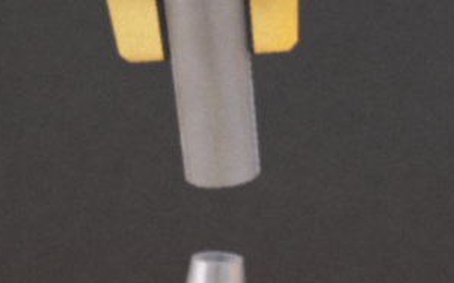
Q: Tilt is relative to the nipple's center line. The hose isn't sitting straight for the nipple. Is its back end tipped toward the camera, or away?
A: Toward

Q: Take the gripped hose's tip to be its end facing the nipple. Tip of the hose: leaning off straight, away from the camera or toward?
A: Away

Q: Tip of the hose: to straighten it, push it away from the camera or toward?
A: Toward

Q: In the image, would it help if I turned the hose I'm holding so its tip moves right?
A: No

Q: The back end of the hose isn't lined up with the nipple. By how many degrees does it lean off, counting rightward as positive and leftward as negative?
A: -8.4°

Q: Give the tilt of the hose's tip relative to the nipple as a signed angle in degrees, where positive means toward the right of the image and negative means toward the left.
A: +8.4°

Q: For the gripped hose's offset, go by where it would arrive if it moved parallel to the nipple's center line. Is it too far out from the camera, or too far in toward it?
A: Too far out from the camera, 29.9 mm.

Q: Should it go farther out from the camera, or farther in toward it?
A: Farther in toward the camera, 29.9 mm.
